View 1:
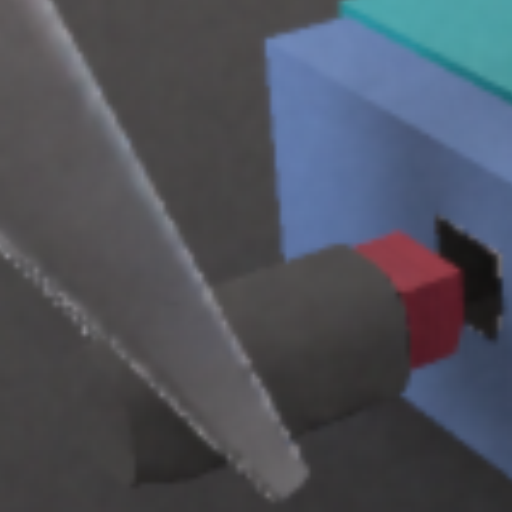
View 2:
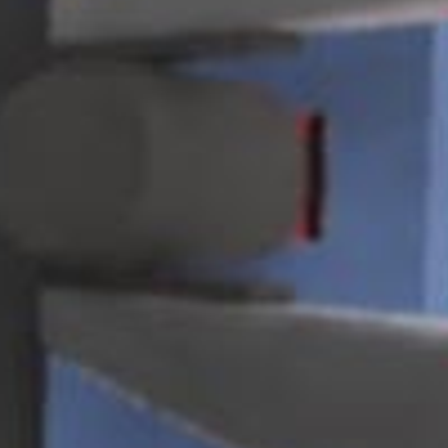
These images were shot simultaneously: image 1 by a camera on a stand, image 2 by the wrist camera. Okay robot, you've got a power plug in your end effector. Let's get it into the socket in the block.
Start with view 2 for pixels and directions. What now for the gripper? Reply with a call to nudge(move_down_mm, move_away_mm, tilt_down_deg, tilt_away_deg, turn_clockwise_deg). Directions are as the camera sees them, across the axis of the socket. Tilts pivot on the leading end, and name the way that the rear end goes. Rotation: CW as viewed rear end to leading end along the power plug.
nudge(0.0, 0.0, 0, 0, 0)
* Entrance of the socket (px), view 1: (469, 281)
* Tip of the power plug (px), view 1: (433, 294)
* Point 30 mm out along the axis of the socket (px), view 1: (250, 363)
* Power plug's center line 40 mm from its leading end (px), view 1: (128, 409)
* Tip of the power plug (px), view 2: (248, 175)
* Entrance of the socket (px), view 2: (265, 176)
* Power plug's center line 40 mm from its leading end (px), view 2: (82, 165)
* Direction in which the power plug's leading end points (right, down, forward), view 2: [0.54, 0.00, 0.84]
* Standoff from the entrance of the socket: 5.2 mm
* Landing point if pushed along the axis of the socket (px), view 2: (265, 176)
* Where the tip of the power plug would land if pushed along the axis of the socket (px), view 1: (469, 280)
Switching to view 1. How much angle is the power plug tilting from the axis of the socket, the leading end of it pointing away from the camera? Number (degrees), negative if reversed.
0.1
